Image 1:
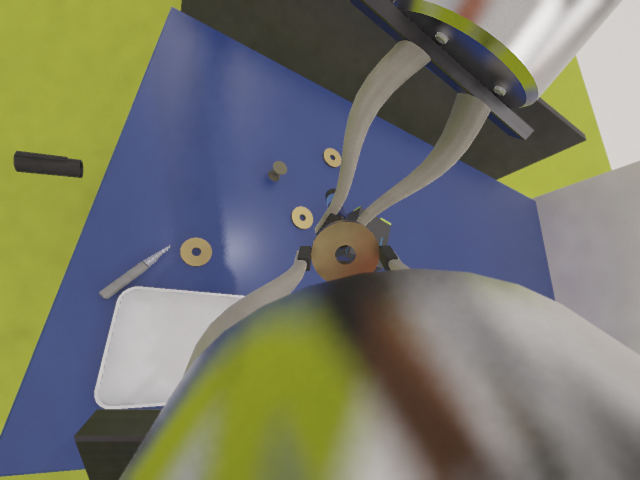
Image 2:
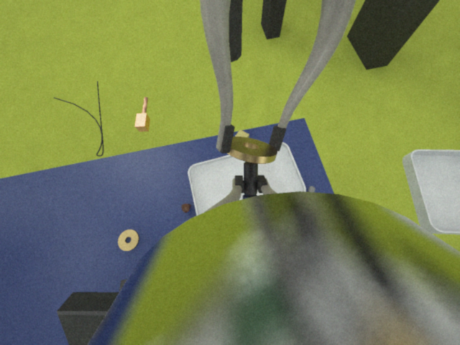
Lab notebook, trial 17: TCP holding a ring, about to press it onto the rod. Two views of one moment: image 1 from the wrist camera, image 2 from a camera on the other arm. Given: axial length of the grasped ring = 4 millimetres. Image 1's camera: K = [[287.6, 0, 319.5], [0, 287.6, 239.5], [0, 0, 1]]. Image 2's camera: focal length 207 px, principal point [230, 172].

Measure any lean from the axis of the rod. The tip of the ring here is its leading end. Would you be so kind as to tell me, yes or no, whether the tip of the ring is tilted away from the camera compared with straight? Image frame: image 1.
Yes

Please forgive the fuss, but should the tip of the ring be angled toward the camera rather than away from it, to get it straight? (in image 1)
Yes

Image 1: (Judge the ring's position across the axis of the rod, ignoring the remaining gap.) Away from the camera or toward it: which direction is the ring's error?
Away from the camera.
